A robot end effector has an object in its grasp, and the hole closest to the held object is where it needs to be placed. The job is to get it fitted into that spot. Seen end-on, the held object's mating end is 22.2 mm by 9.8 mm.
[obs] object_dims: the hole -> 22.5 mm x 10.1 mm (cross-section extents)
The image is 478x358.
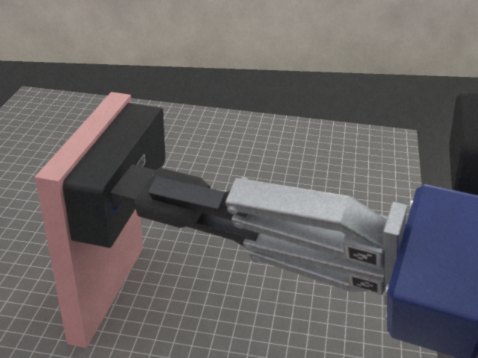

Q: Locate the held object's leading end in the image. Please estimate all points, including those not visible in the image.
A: (122, 184)

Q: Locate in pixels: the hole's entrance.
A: (120, 194)

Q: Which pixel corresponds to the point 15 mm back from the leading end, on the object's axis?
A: (147, 191)

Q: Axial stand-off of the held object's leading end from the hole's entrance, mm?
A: 2 mm

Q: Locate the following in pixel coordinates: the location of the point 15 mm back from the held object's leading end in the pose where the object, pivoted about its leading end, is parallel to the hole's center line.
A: (149, 189)

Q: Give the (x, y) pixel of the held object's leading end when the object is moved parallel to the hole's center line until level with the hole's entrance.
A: (119, 183)

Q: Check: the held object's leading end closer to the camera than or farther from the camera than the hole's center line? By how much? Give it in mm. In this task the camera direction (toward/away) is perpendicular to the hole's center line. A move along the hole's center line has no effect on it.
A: closer, 4 mm

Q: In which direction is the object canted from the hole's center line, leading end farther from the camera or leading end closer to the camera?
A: farther

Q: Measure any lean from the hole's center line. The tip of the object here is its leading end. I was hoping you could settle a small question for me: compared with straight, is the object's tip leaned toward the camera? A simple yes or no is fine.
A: No

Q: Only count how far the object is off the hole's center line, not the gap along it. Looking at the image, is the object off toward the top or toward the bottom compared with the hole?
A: It's off toward the top of the image.

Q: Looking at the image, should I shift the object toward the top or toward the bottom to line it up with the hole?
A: Shift it toward the bottom of the image.

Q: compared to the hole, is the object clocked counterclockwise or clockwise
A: counterclockwise
